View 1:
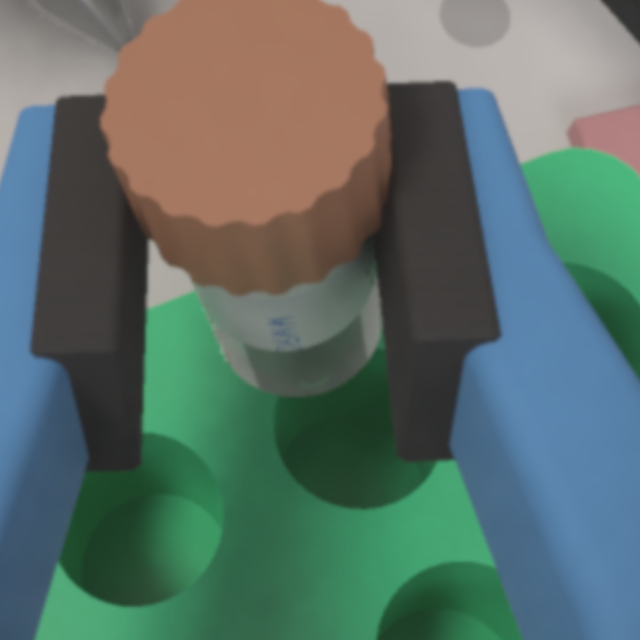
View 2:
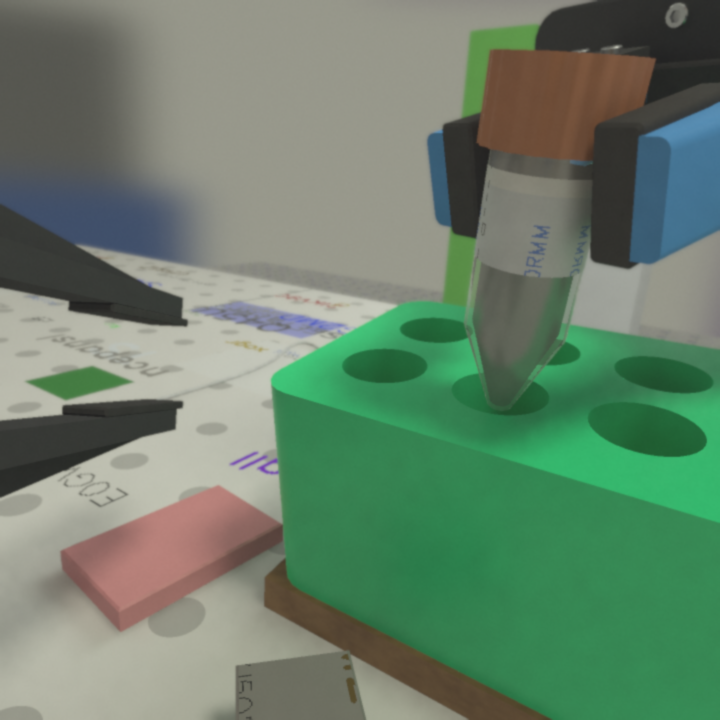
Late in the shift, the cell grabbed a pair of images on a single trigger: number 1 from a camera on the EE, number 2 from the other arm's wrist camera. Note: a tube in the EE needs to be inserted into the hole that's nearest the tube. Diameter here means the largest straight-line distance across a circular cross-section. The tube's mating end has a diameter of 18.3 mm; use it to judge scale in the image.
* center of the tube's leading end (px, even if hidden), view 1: (311, 370)
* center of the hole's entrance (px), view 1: (358, 424)
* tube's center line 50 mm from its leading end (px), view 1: (258, 161)
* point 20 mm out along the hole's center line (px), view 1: (367, 362)
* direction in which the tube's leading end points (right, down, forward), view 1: [0.15, 0.48, 0.87]
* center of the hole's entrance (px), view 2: (499, 392)
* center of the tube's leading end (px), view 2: (499, 404)
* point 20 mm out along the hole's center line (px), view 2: (508, 300)
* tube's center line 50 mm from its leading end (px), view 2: (554, 129)
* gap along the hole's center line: 1.4 mm
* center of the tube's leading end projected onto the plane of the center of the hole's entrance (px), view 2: (498, 410)
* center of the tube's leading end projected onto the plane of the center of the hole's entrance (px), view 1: (311, 374)

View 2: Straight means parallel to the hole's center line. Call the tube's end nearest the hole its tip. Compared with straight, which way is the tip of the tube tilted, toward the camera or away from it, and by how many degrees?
Away from the camera, 4°

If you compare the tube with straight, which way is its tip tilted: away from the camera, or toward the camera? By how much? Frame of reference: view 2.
Away from the camera, 4 degrees

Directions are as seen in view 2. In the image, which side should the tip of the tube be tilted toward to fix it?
Right

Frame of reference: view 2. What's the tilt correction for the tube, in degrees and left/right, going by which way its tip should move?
5° right

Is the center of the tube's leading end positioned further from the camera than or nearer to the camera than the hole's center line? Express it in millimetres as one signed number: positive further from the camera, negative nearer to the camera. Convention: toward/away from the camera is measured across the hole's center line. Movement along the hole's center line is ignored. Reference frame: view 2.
-8.2
